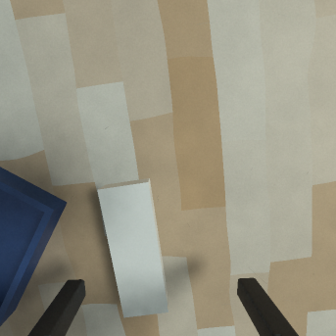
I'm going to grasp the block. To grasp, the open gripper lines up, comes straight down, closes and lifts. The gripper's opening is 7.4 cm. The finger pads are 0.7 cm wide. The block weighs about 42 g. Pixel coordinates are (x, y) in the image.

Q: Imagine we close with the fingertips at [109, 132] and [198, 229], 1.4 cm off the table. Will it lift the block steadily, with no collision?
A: No
